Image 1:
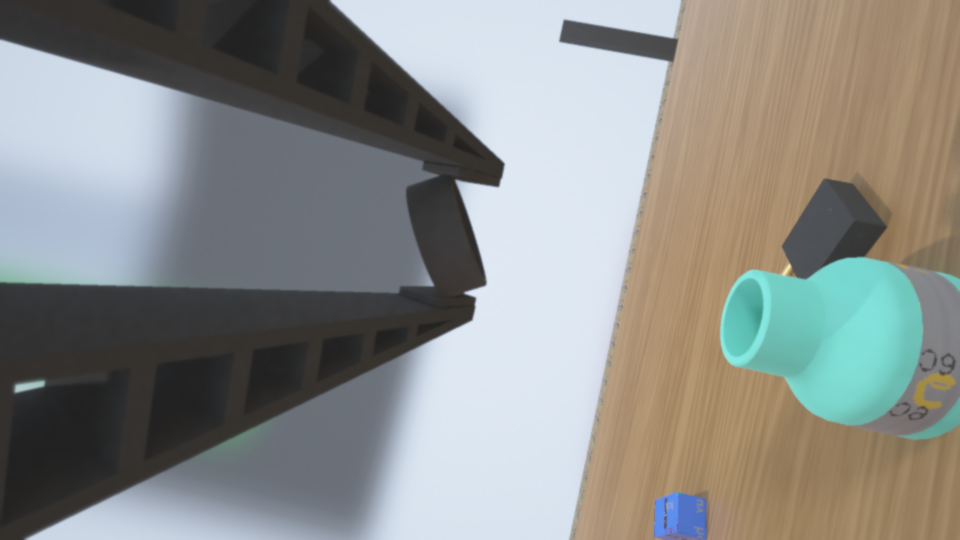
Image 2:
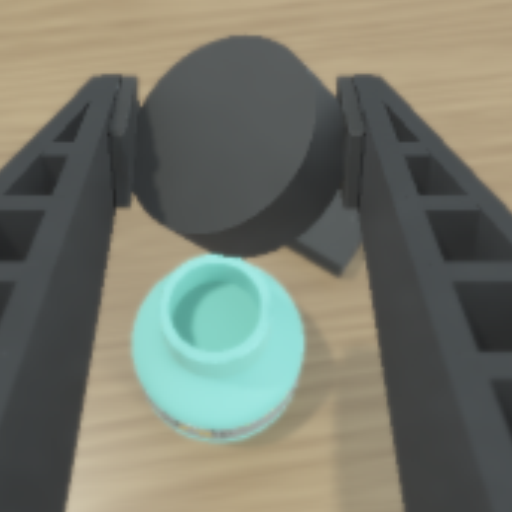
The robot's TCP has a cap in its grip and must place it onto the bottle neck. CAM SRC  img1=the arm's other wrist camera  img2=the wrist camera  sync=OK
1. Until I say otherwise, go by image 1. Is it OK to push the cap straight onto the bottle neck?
Not yet. Swing the cap's back end 29° toward the top of the picture, pivoting on its leading end. Move the cap 8 mm toward the bottom of the picture and 2 mm away from the viewer. Then push it straight on.
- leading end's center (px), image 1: [469, 229]
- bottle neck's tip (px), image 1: [741, 317]
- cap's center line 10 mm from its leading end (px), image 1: [431, 241]
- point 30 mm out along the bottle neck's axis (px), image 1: [621, 291]
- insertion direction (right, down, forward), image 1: [0.98, 0.21, -0.08]
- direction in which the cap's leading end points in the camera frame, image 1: [0.95, -0.30, -0.09]
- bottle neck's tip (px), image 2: [215, 306]
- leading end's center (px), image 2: [255, 161]
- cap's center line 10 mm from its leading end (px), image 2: [221, 133]
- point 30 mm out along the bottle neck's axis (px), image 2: [211, 253]
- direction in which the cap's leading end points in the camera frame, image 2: [0.49, 0.40, 0.77]
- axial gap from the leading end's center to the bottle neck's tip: 71 mm
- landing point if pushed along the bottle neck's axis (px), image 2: [251, 315]
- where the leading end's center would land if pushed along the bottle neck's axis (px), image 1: [753, 288]
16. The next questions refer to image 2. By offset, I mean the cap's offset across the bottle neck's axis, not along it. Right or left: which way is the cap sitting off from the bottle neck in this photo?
right
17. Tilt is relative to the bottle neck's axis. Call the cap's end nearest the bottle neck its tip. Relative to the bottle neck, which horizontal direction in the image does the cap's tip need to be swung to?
Left
